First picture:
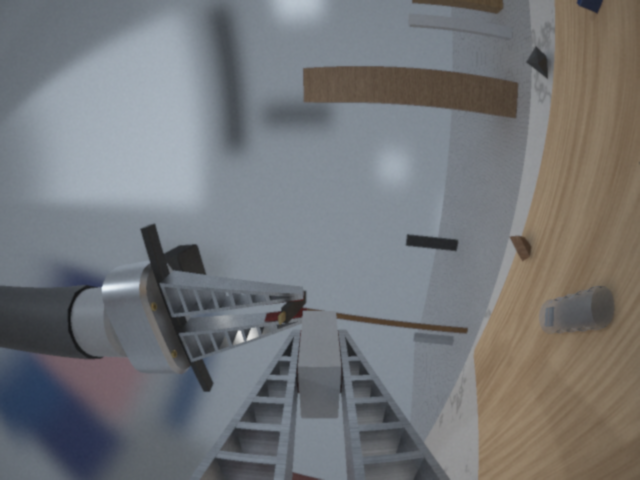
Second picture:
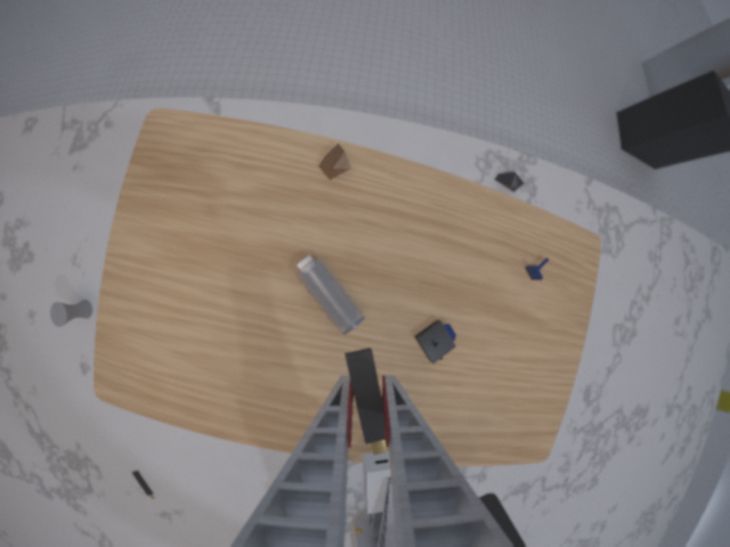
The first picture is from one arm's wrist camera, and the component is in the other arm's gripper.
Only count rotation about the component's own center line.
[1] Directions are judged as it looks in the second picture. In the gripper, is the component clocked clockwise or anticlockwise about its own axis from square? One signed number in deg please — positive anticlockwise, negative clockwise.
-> +8.8
